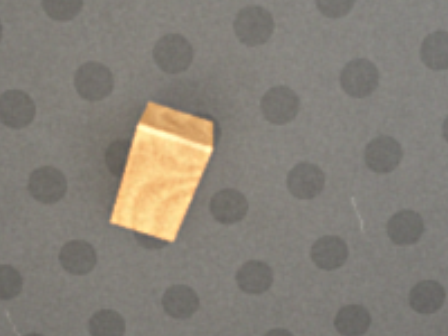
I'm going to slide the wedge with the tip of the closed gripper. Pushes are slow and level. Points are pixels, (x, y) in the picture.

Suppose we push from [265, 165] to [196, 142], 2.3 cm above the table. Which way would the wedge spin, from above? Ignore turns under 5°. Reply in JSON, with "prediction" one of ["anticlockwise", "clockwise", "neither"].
{"prediction": "anticlockwise"}

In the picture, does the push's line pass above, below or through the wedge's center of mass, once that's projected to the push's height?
Above it

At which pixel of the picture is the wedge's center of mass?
[164, 164]
